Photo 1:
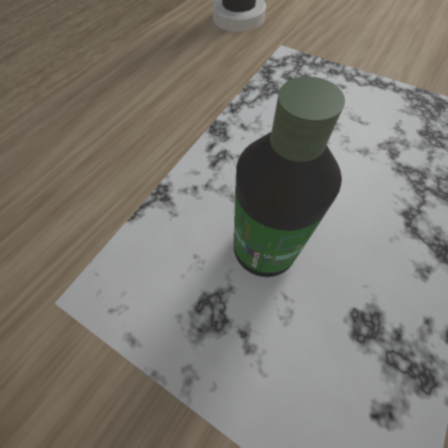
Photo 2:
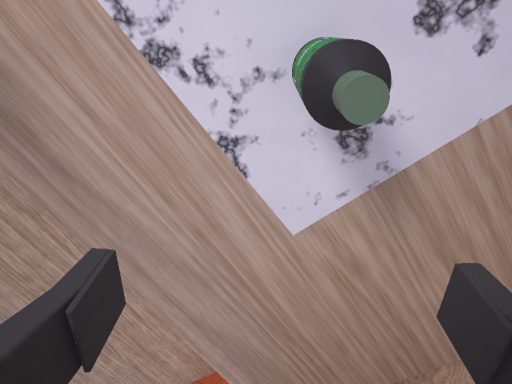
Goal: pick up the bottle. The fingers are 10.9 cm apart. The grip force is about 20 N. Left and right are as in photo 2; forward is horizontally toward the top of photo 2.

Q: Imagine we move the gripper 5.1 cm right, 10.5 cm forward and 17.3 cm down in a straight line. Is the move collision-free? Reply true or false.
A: true
